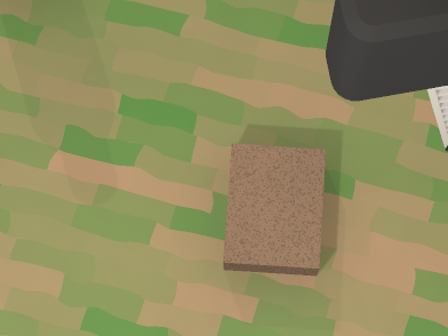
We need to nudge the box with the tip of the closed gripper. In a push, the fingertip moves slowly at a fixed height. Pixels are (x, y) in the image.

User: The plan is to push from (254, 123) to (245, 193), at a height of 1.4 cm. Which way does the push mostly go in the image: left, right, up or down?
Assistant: down

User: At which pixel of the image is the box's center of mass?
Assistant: (274, 210)

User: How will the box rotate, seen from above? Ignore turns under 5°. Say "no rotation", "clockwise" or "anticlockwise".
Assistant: anticlockwise
